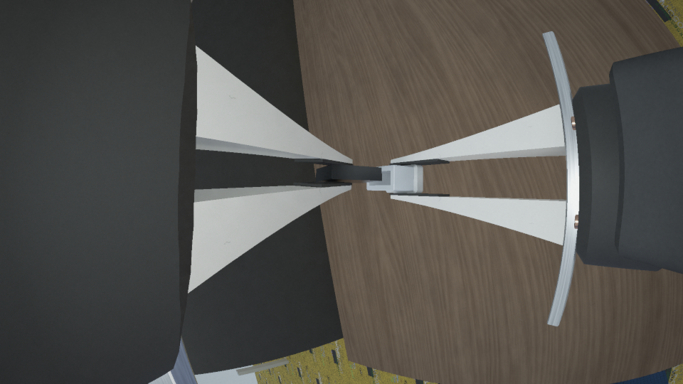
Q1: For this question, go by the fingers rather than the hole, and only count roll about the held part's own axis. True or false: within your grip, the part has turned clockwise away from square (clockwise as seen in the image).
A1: False
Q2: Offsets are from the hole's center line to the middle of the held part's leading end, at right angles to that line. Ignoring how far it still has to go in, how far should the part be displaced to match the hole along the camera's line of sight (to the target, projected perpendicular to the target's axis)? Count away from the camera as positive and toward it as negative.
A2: +5.2 mm
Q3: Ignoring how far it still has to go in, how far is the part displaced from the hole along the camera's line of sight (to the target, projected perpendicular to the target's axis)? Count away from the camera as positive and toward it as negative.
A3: -5.2 mm
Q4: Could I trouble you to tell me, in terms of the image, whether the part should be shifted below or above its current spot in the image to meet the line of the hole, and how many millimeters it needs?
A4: Below, 1.3 mm
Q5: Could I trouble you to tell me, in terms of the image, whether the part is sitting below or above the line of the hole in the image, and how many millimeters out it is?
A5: Above, 1.3 mm
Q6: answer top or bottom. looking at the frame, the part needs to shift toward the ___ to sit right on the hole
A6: bottom
